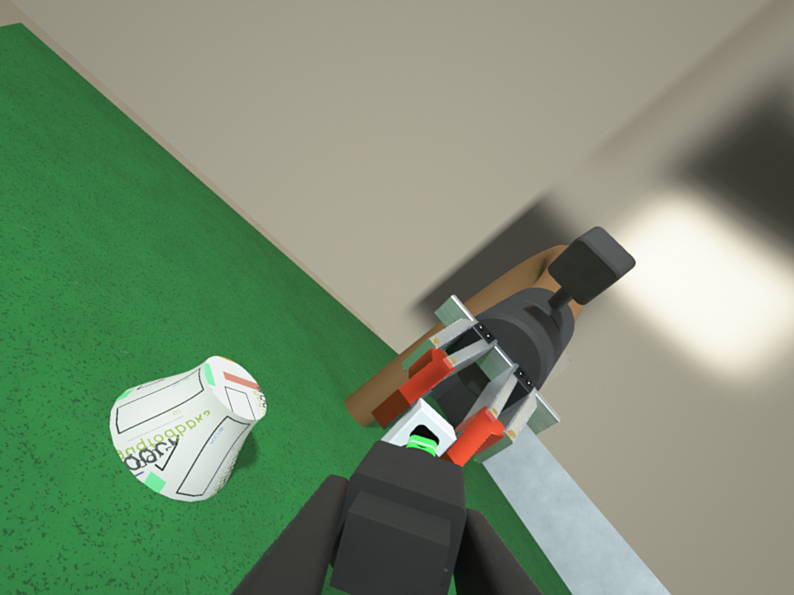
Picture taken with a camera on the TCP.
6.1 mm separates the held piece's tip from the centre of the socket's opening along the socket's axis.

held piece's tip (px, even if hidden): (421, 447)
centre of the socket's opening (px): (424, 438)
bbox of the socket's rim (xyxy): [409, 424, 439, 453]
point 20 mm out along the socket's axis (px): (426, 458)
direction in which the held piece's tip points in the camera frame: [0.15, 0.08, 0.99]
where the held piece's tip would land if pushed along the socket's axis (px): (421, 442)
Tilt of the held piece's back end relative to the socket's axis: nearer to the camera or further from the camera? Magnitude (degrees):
nearer, 7°
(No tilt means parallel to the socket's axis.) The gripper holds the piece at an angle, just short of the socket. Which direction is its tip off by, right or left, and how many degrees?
Right, 6 degrees
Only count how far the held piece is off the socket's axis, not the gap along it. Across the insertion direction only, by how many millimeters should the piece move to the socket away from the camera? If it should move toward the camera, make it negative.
-1.5 mm
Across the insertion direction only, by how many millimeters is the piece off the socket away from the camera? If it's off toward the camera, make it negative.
+1.5 mm
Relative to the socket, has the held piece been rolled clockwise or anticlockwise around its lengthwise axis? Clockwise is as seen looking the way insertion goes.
anticlockwise
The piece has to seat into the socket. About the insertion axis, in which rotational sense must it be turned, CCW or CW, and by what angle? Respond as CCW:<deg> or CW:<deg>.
CW:29
